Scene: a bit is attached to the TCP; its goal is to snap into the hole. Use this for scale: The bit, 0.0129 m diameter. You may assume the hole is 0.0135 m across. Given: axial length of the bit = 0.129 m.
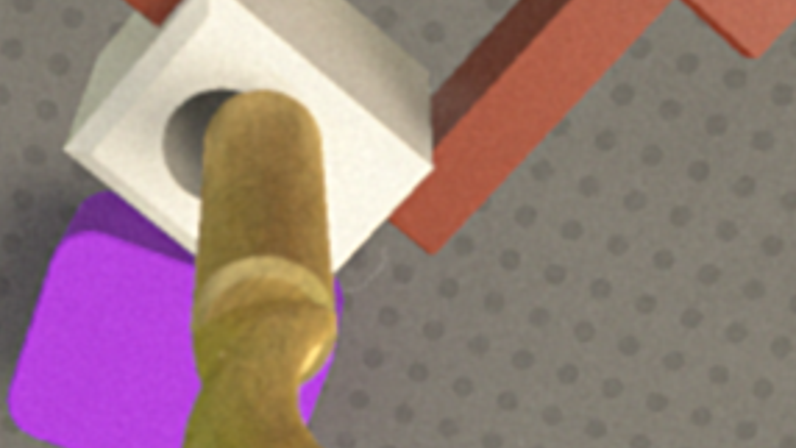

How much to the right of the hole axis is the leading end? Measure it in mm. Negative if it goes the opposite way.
4.3

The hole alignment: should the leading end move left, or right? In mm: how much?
Left, 4.3 mm

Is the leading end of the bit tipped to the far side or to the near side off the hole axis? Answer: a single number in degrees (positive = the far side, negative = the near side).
3

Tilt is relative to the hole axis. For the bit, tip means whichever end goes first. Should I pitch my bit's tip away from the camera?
No.

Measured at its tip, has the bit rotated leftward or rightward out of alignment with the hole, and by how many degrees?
Leftward, 2°

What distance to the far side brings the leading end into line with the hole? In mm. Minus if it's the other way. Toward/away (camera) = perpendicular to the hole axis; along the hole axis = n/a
1.4
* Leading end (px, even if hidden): (263,144)
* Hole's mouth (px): (223,147)
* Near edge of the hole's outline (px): (233,89)
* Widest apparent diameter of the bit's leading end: 94 px
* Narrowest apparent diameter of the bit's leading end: 91 px
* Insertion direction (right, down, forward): [0.03, -0.47, 0.88]
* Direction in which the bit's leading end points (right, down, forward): [-0.02, -0.43, 0.90]
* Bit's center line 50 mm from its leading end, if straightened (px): (236,325)
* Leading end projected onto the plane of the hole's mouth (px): (264,142)
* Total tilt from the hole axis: 4 deg
